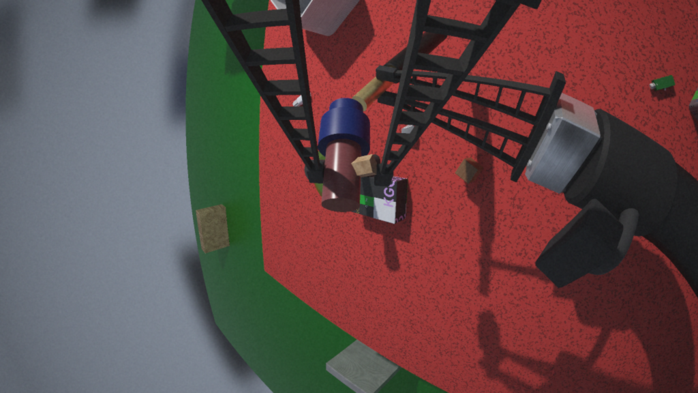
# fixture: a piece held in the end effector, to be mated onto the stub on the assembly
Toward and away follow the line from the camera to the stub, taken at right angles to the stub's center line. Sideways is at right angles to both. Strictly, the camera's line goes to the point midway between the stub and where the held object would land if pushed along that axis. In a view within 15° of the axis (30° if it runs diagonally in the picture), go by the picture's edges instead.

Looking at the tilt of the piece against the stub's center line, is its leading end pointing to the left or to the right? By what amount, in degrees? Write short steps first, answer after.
Leading end at (346, 109)
50 mm back along its center line: (342, 178)
If it were straight, that would be at (292, 161)
The difference has a component of 46.4 px to the right
At about 1.81 px/mm, that's 46.4 / 1.81 = 25.6 mm
Its back end leans asin(25.6 / 50) = 31° that way, so its leading end points to the left
Answer: Left, 31 deg

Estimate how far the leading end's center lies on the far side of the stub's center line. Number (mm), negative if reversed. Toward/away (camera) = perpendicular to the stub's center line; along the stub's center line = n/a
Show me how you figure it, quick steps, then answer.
Leading end at (346, 109), stub at (359, 103)
Gap along the axis ≈ 16.1 mm
Pushed straight on, it lands at (360, 95)
Its miss has a component of 6.7 px nearer to the camera
Scale that way ≈ 0.9 px/mm
Offset = 6.7 / 0.9 = 7.4 mm
Answer: -7.4
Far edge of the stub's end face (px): (355, 107)
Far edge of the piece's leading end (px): (339, 118)
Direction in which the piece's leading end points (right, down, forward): [0.04, -0.92, 0.39]
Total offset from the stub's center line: 8.1 mm
